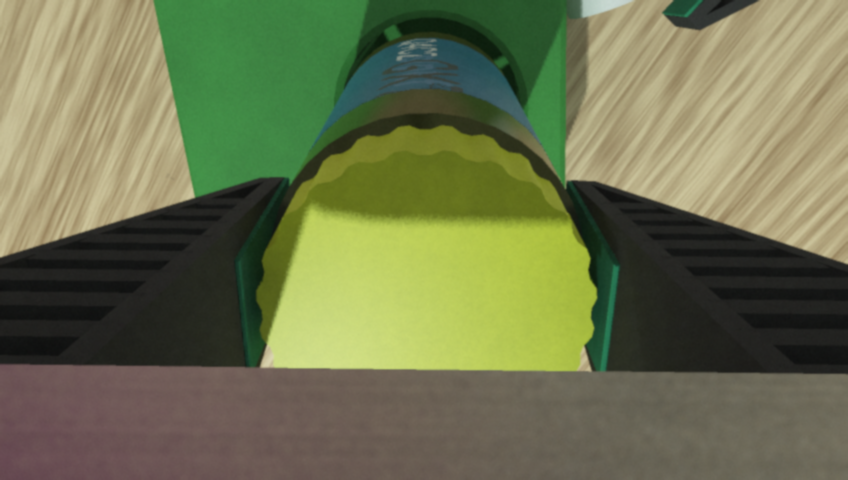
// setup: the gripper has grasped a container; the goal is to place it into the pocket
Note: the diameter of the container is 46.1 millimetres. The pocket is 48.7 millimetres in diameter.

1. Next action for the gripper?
Swing the container's back end 4 degrees left, pivoting on its leading end. Move the container 2 mm up in the image. Then push it straight in.
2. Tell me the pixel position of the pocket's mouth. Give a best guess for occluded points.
[430, 111]
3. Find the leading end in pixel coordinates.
[428, 120]
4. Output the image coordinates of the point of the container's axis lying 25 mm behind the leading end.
[428, 145]
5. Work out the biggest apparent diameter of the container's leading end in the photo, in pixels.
157
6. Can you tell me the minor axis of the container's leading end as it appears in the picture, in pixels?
154
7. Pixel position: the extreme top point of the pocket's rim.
[430, 18]
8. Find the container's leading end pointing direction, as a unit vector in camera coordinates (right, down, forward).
[0.01, -0.39, 0.92]
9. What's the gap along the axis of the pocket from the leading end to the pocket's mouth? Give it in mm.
Hard to tell when looking along the axis: probably 0 to 7 mm. A side view would help.
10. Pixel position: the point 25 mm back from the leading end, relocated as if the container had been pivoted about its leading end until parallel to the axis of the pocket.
[420, 145]
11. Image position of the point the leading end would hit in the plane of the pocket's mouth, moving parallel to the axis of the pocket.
[429, 117]
